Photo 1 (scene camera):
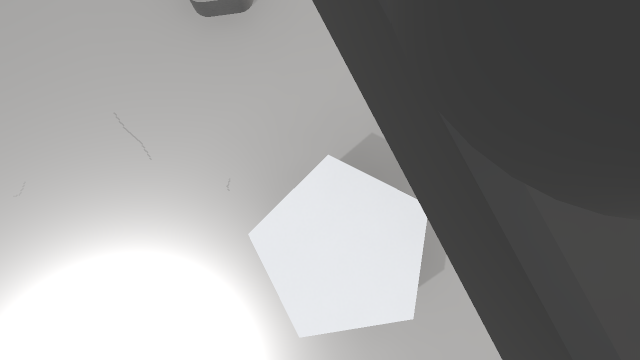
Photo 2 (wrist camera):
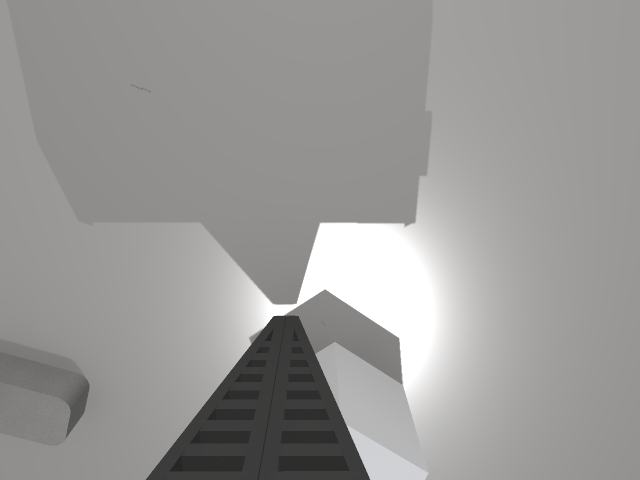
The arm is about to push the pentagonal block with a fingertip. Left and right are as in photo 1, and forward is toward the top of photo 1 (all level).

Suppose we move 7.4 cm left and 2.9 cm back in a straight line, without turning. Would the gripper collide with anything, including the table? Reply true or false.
true
